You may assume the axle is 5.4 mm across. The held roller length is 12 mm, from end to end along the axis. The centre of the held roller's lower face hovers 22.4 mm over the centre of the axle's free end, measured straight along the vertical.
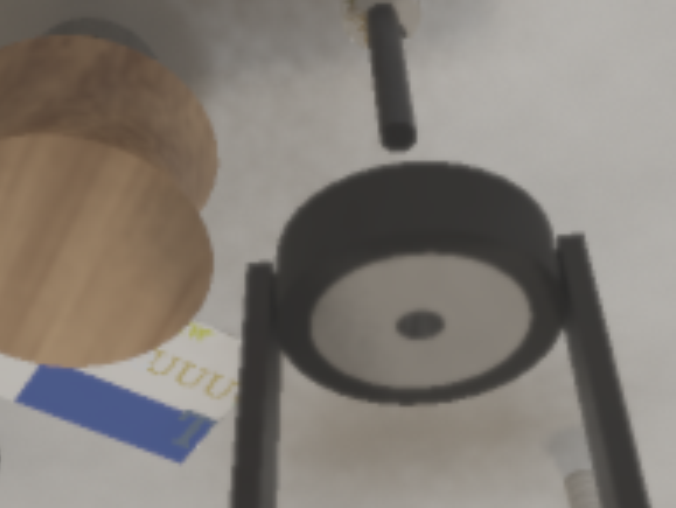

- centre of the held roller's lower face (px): [414, 253]
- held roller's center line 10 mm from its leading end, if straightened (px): [421, 306]
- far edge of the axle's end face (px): [400, 152]
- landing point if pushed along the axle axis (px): [399, 150]
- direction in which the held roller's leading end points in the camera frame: [-0.02, -0.77, 0.64]
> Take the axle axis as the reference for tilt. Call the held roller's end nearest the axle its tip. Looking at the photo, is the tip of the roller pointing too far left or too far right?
It's pointing too far right.
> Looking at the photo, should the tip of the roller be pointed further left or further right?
It should be pointed further left.
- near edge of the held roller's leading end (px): [399, 157]
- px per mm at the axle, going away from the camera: 5.8
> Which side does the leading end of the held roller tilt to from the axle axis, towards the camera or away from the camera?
towards
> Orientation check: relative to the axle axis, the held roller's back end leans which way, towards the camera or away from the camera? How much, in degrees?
away, 8.7°
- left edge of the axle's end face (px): [379, 140]
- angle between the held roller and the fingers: 9.4°
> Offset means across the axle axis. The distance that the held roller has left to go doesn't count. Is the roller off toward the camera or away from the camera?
away from the camera
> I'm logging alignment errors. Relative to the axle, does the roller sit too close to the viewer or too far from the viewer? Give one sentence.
It sits too far from the viewer.
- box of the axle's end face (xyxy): [379, 121, 417, 152]
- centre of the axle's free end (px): [398, 137]
